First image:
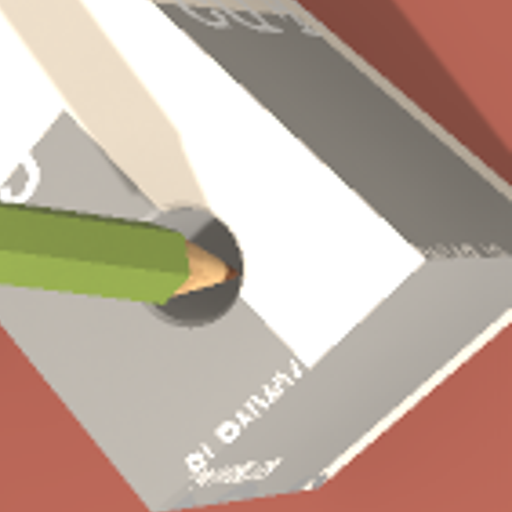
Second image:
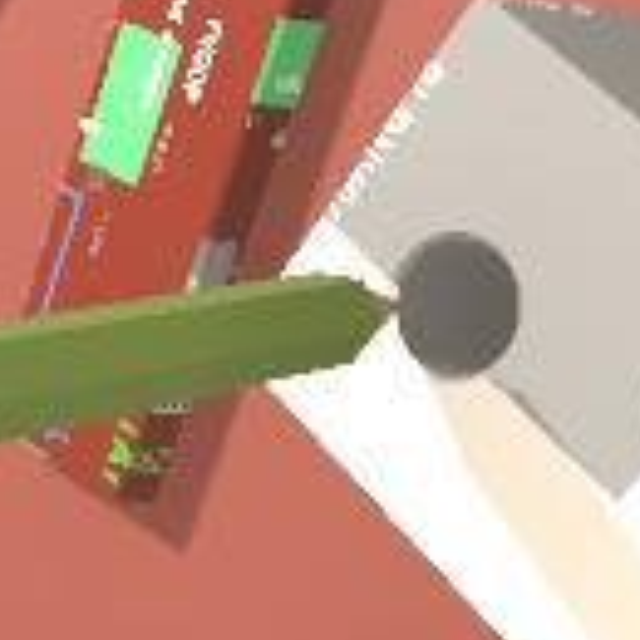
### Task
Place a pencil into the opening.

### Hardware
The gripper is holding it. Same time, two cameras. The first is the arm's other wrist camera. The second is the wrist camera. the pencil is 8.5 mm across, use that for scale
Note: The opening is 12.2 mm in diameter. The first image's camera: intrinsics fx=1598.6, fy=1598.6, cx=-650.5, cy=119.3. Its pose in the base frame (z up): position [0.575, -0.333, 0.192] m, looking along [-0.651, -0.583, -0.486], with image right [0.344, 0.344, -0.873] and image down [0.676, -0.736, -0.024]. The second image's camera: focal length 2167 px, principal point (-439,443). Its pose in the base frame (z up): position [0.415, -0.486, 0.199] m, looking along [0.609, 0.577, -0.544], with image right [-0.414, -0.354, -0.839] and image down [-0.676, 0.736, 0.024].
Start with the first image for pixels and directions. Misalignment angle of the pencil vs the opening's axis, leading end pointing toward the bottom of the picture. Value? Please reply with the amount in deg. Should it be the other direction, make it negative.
7

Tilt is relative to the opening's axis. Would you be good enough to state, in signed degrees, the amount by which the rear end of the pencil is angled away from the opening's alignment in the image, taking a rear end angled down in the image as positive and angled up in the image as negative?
-7°

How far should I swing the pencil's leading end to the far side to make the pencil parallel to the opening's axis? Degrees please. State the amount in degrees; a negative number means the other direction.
8

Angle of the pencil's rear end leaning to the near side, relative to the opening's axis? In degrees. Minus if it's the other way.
-8

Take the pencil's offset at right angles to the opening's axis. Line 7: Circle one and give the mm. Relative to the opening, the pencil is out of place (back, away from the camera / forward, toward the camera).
Forward, toward the camera, 5.6 mm

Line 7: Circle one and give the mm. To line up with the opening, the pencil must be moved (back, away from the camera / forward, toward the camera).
Back, away from the camera, 5.6 mm

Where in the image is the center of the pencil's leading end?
(234,273)

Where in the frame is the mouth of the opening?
(183,264)

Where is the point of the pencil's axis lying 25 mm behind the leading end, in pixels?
(44,247)

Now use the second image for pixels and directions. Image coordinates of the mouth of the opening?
(452,308)

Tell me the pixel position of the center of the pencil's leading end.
(393,306)

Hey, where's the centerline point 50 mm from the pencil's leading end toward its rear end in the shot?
(69,368)

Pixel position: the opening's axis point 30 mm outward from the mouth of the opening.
(220,304)

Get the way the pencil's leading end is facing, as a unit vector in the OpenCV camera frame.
[0.74, -0.13, 0.66]

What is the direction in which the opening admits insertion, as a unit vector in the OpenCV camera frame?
[0.84, -0.02, 0.54]

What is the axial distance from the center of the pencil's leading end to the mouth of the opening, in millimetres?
0.2 mm

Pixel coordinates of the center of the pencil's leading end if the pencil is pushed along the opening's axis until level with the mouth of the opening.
(395,306)

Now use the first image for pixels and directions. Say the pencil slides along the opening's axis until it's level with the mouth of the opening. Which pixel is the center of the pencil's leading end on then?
(236,273)
